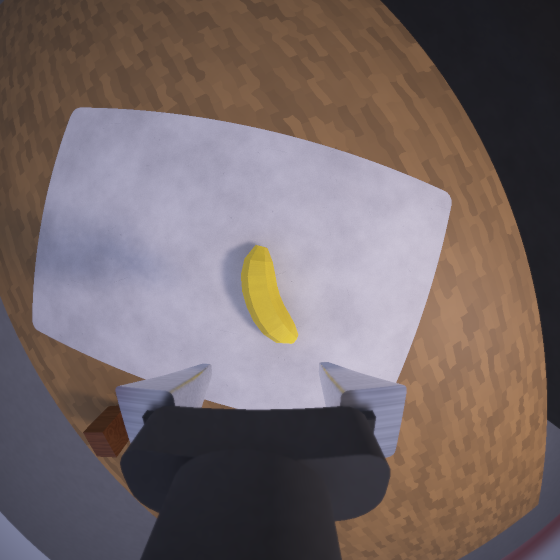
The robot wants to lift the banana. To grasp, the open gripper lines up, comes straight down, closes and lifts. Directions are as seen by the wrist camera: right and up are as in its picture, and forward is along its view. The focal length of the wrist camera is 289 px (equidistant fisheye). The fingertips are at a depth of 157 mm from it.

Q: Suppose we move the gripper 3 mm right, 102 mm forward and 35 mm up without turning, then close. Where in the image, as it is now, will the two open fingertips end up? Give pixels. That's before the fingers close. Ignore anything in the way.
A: [240, 297] and [307, 296]

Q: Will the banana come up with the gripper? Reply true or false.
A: true

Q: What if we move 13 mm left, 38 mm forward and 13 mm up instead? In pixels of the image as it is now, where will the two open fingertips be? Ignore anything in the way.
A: [204, 334] and [292, 333]

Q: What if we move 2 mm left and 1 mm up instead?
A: [208, 366] and [315, 365]

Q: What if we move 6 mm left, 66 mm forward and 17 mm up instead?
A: [222, 323] and [299, 321]

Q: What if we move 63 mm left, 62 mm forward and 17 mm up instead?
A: [154, 322] and [226, 322]

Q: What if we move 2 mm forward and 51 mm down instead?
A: [217, 442] and [315, 442]

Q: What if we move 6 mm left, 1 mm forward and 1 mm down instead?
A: [202, 370] and [307, 369]

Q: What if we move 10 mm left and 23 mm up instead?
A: [193, 328] and [301, 327]

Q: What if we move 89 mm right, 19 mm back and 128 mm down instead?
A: [352, 539] and [431, 522]
